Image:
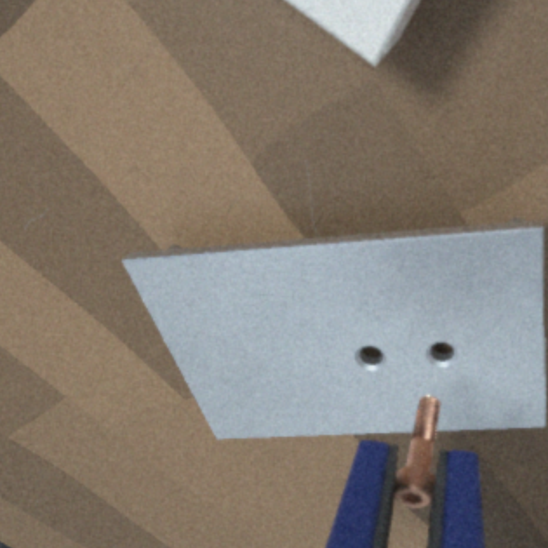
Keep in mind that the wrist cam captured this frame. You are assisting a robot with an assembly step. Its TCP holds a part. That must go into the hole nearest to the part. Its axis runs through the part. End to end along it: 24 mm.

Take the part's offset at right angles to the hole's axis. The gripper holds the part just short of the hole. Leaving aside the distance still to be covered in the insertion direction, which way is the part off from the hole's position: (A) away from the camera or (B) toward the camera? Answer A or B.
B
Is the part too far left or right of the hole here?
left
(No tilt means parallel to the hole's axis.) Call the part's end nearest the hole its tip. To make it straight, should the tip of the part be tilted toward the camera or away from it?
The tip should be tilted 8° away from the camera.
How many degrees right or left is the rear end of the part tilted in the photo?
2° left.
